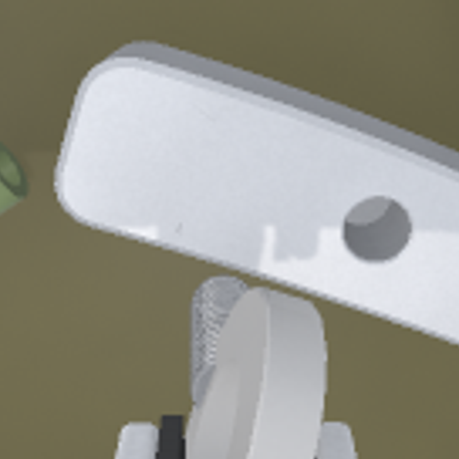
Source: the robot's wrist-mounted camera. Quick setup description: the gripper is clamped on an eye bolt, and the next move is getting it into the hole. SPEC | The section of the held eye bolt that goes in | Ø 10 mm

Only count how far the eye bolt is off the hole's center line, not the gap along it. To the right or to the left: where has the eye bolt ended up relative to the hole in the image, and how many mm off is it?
To the left, 25.7 mm

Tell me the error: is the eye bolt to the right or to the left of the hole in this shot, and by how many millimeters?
To the left, 25.7 millimeters

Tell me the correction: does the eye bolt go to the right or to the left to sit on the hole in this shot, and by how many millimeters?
To the right, 25.7 millimeters

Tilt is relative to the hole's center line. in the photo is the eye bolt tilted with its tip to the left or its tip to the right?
left

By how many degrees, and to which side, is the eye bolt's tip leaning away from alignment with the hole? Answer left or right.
3 degrees, left

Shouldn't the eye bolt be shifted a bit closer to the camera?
Yes
